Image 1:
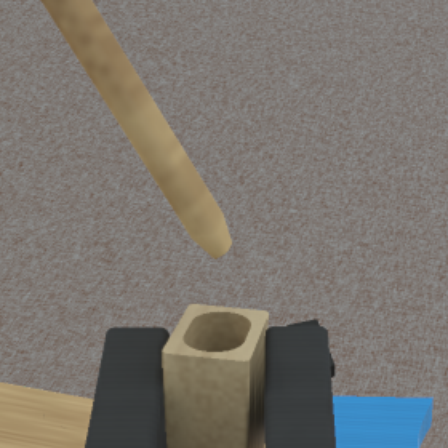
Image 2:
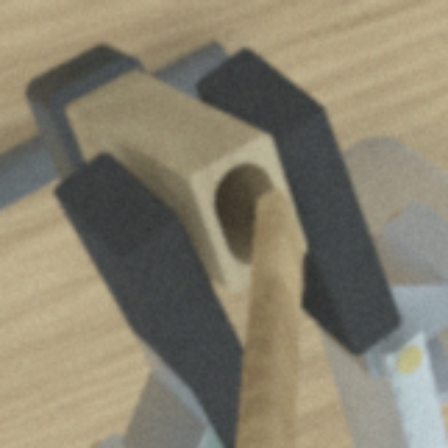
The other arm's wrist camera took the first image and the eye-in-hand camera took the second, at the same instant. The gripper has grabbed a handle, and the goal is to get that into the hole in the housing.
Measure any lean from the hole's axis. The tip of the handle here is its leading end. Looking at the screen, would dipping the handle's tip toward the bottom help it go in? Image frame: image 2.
Yes
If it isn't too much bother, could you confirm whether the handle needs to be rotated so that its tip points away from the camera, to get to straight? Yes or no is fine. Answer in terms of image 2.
No
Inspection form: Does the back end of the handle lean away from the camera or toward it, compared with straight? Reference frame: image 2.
The back end leans 22° toward the camera.
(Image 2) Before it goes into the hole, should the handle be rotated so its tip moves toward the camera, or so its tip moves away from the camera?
It should be rotated so its tip moves toward the camera.
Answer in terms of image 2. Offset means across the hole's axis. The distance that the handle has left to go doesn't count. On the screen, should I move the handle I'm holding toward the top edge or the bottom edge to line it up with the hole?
bottom
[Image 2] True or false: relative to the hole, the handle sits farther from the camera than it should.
False
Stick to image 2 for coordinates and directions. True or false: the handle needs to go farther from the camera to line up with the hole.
True
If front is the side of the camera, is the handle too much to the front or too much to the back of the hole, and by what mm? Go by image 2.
Too much to the front, 3.3 mm.
